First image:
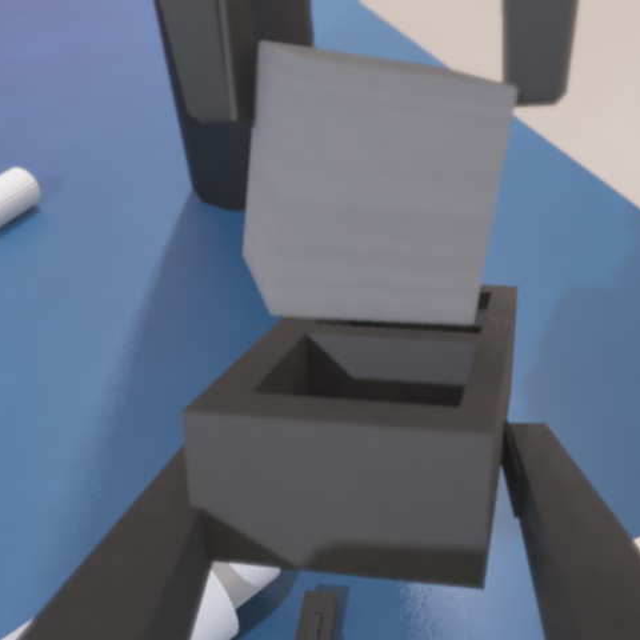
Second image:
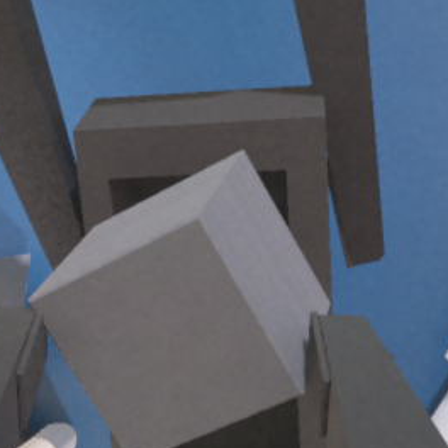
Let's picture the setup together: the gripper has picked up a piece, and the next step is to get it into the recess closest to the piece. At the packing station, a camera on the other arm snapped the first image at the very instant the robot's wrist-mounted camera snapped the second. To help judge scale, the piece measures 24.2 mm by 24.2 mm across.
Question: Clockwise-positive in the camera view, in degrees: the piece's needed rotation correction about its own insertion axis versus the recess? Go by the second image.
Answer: 26°
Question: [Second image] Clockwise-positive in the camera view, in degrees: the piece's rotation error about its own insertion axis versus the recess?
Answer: -26°
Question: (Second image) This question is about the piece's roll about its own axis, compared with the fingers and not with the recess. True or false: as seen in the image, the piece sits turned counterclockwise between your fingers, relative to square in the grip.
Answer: True
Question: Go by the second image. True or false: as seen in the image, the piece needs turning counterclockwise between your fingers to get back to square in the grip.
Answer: False
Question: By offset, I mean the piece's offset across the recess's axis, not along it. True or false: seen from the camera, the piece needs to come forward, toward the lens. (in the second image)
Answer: False
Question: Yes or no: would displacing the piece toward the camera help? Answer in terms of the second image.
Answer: No
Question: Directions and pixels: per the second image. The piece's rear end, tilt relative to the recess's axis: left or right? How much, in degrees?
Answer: 8 degrees left
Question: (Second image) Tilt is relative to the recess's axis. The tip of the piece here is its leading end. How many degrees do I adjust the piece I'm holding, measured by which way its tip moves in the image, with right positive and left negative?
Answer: -8°
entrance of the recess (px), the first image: (373, 365)
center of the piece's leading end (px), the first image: (350, 289)
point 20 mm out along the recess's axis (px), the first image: (373, 215)
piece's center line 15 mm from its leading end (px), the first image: (366, 169)
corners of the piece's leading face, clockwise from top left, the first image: (242, 256), (412, 268), (472, 326), (270, 317)
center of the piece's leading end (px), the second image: (211, 263)
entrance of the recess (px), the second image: (203, 257)
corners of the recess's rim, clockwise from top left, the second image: (108, 178), (286, 169), (294, 332), (126, 338)
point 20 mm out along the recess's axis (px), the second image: (192, 313)
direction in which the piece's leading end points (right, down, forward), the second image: [0.23, -0.37, 0.90]
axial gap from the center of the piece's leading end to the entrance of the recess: 11.2 mm
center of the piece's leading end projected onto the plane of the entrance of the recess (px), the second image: (216, 234)
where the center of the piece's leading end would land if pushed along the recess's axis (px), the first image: (351, 373)
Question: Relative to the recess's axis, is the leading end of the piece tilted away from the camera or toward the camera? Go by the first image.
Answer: away
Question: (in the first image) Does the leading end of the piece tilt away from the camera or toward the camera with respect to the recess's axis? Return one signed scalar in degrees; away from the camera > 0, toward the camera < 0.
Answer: 2
